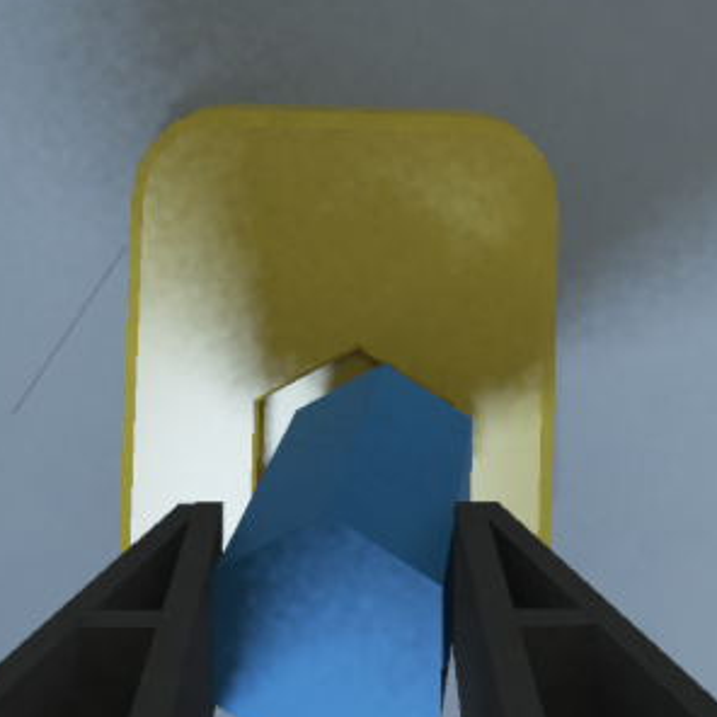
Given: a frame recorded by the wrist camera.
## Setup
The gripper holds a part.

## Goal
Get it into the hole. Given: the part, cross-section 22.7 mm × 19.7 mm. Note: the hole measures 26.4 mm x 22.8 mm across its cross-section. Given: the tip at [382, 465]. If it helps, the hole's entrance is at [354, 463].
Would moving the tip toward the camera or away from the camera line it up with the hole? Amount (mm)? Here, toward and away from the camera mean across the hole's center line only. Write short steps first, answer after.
Tip at [382, 465], hole at [354, 463]
Gap along the axis ≈ 10.1 mm
Pushed straight in, it lands at [383, 437]
Its miss has a component of 26.6 px toward the camera
Scale that way ≈ 8.67 px/mm
Offset = 26.6 / 8.67 = 3.1 mm
=> 3.1 mm away
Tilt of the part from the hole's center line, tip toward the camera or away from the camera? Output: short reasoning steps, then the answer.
If it were straight, the part would be seen about 18° from end-on
It's seen about 23° from end-on
Its back end leans 23 - 18 = 5° away from the camera, so its tip points toward the camera
=> toward
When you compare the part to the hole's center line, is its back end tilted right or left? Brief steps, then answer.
Tip at [382, 465]
30 mm back along its center line: [341, 595]
If it were straight, that would be at [382, 572]
The difference has a component of 39.4 px left
At about 11.03 px/mm, that's 39.4 / 11.03 = 3.6 mm
Its back end leans asin(3.6 / 30) = 7° that way, so its tip points right
=> left
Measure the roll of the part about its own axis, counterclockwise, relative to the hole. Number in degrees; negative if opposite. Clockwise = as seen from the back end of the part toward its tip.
1
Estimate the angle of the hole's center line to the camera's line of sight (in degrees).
18
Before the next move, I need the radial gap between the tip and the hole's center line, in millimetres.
4.5
